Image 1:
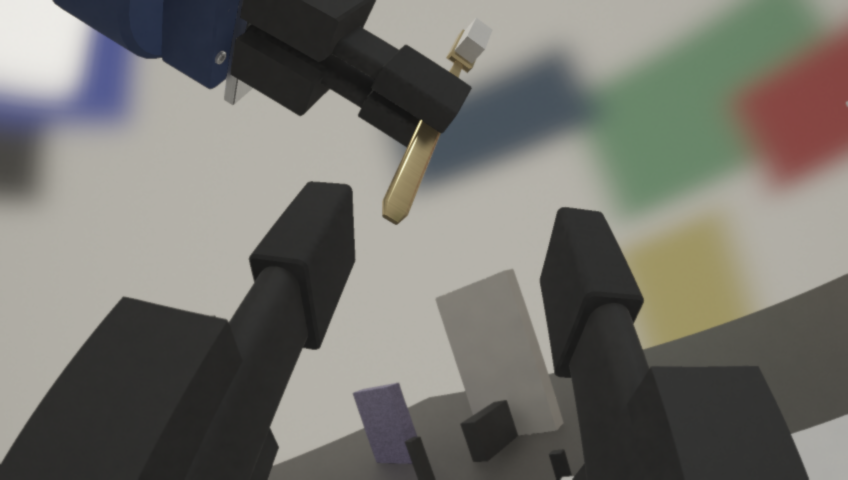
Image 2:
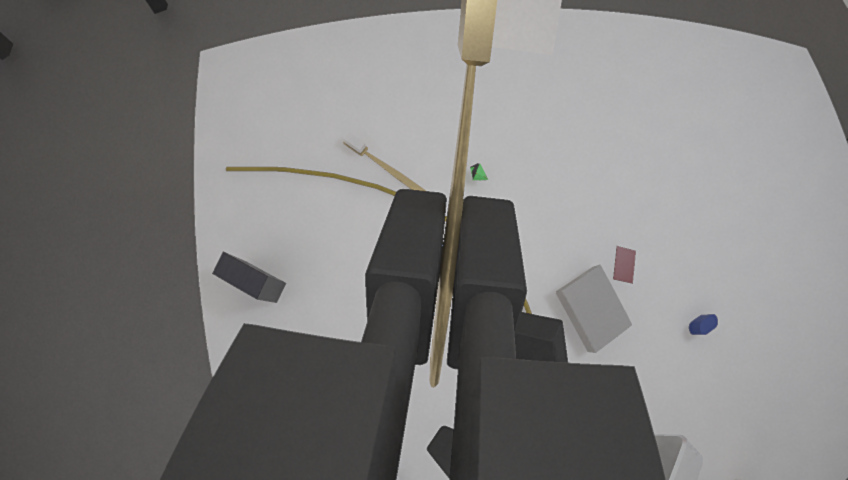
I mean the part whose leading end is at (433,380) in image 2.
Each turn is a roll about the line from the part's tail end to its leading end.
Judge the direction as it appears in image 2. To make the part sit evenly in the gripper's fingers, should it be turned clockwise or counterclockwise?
Clockwise
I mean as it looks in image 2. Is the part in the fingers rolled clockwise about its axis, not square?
No
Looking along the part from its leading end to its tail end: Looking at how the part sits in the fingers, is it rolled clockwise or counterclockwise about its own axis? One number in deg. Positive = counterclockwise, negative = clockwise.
-5
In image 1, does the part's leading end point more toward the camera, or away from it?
Toward
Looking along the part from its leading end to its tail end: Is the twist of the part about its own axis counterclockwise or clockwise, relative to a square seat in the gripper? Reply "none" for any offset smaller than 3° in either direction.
Clockwise
